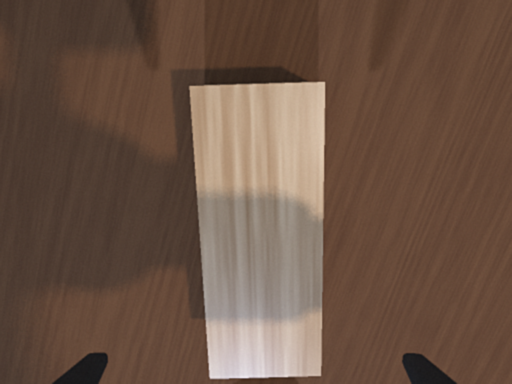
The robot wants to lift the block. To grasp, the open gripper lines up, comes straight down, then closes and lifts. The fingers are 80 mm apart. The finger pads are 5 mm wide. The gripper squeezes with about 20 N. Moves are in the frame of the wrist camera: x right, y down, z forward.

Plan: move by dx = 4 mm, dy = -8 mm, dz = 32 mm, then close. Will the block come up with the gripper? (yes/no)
no

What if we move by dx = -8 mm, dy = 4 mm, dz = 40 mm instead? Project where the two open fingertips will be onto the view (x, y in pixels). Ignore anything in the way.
[125, 326] and [341, 326]

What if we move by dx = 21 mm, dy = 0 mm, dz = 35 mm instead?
[201, 318] and [425, 318]

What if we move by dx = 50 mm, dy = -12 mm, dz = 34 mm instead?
[283, 286] and [508, 287]

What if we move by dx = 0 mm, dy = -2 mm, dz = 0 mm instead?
[108, 351] and [402, 352]
